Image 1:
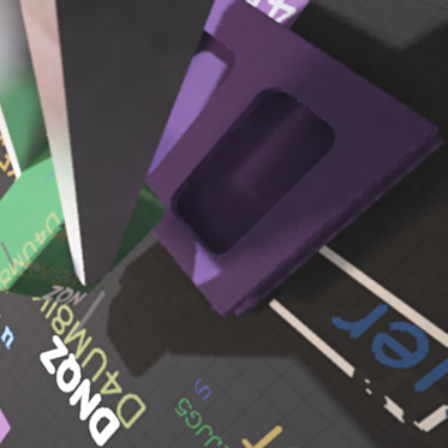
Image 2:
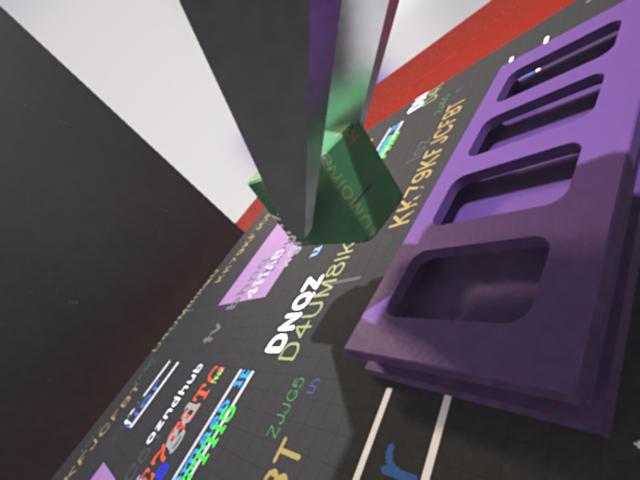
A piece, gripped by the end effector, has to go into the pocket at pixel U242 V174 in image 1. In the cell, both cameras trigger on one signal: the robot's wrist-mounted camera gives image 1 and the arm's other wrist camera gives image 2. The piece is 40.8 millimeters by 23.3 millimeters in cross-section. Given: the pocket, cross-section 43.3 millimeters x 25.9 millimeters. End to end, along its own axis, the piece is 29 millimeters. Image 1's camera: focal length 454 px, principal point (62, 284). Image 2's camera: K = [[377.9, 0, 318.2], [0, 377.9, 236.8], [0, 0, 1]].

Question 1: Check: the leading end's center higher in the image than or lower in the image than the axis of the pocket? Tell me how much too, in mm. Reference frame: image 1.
lower, 27.1 mm

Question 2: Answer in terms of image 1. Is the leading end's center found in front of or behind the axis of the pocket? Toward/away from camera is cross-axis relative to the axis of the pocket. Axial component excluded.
behind

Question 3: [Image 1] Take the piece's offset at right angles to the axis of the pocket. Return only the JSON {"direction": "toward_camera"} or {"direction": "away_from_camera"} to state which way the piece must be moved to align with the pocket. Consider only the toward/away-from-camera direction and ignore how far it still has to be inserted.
{"direction": "toward_camera"}

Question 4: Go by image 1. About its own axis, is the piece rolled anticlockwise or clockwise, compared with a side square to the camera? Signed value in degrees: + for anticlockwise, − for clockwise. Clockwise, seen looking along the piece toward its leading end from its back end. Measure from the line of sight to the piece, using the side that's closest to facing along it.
-28

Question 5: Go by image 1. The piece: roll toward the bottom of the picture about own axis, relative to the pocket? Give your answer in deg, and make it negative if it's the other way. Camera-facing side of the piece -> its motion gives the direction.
0

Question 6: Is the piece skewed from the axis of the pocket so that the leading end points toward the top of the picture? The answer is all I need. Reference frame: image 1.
no

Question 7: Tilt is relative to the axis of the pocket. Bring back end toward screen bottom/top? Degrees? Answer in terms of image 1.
Toward screen bottom, 8°
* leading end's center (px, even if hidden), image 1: (100, 236)
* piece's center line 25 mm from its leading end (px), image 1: (40, 213)
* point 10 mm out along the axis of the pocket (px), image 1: (226, 166)
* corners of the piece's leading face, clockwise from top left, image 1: (128, 163), (168, 212), (73, 307), (46, 256)
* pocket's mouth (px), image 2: (457, 279)
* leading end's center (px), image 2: (345, 222)
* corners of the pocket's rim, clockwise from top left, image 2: (415, 251), (554, 233), (525, 324), (381, 316)
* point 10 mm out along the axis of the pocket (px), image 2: (436, 255)
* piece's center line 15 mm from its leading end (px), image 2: (321, 187)
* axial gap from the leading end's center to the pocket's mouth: 20.5 mm
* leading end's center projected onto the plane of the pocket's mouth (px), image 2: (381, 261)
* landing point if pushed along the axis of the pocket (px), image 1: (140, 243)

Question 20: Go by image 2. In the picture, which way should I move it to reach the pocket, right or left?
right
